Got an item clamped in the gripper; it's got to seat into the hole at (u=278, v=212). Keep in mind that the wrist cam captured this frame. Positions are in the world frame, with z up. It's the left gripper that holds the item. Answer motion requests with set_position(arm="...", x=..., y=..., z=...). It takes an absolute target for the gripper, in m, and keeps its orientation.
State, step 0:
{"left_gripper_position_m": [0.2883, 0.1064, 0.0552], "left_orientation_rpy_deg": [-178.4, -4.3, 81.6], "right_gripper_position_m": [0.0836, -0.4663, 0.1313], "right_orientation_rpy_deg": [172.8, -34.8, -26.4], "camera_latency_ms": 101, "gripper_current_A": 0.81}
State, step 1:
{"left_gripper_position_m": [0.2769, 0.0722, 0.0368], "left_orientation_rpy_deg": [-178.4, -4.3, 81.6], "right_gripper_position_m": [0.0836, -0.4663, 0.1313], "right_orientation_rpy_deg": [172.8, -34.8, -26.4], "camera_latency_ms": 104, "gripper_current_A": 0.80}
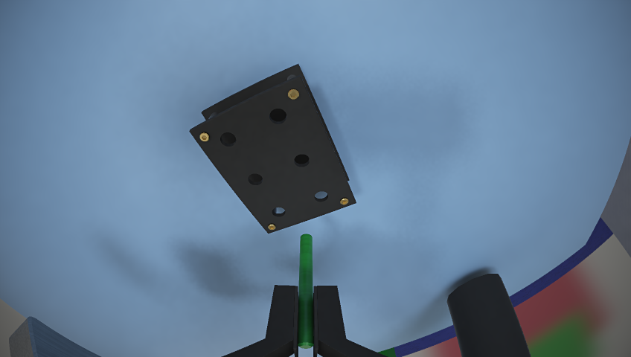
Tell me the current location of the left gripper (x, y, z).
[0.2769, 0.0722, 0.0368]

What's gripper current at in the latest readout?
0.80 A
